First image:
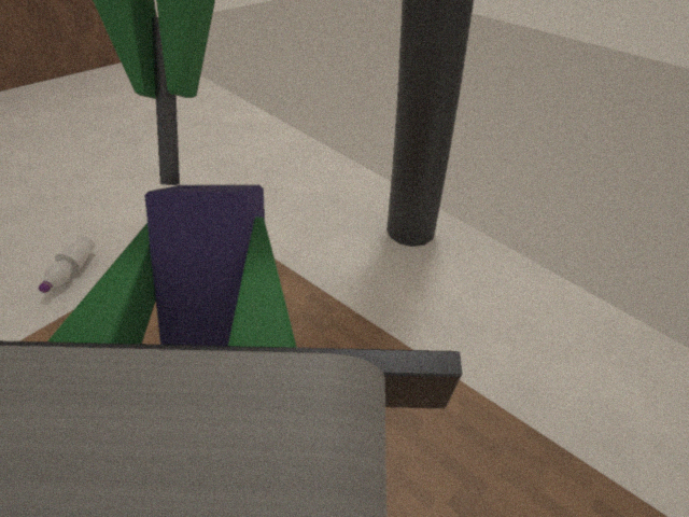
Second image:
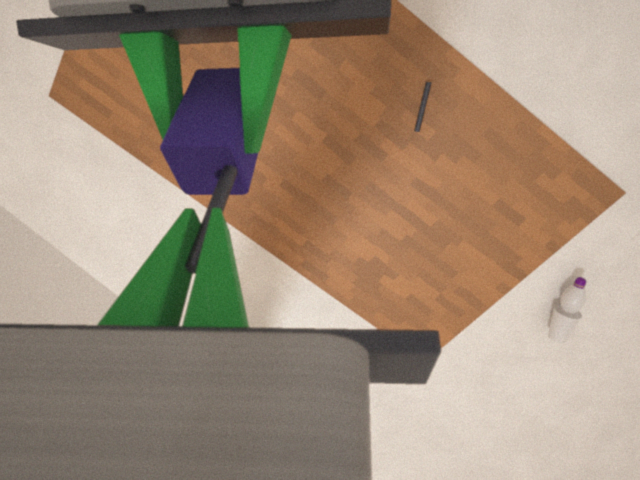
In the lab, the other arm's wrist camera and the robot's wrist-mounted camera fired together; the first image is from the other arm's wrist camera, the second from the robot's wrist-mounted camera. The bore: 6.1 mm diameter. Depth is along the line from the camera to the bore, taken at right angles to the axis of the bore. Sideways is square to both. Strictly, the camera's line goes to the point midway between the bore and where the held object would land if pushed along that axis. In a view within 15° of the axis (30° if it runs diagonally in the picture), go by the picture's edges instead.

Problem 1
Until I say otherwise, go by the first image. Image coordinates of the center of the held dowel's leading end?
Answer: (170, 184)
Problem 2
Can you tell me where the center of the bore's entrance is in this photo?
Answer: (190, 187)
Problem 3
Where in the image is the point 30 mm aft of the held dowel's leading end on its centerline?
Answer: (164, 73)
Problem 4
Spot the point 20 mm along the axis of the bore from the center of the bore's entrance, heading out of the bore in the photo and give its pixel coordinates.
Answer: (184, 117)
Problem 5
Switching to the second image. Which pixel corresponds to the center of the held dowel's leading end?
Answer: (230, 170)
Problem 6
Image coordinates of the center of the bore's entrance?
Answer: (223, 176)
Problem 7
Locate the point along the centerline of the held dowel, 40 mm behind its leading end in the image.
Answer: (196, 260)
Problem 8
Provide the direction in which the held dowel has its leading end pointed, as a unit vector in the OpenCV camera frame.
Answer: [0.14, -0.80, 0.59]
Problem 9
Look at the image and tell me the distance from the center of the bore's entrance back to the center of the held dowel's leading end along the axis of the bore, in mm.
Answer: 1.2 mm
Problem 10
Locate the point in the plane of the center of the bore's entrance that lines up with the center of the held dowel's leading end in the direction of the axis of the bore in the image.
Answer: (231, 167)
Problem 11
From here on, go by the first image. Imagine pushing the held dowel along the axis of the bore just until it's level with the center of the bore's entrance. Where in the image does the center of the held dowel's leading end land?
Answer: (170, 188)
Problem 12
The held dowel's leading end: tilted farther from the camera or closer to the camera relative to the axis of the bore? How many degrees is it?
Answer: Farther, 1°
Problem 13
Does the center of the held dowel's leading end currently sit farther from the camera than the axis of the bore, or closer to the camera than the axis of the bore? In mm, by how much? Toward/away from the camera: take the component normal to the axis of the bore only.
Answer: Closer, 2.1 mm
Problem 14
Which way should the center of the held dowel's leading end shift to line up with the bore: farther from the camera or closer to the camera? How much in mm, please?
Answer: Farther, 2.1 mm
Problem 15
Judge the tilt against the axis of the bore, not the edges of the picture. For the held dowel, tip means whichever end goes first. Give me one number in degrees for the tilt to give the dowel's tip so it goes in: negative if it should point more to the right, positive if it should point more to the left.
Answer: -2°
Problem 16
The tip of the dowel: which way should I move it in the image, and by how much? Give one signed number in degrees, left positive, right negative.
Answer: -2°
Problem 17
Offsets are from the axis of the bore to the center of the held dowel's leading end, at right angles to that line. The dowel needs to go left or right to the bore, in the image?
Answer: Right
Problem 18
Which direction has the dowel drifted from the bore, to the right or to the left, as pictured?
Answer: It has drifted to the left.
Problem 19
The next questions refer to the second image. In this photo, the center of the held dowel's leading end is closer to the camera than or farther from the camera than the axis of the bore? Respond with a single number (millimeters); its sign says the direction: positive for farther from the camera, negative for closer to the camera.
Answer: -5.6
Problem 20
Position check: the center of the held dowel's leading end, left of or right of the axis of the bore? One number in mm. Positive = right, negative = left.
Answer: 1.9
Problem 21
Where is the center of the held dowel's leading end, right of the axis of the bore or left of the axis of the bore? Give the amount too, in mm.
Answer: Right, 1.9 mm
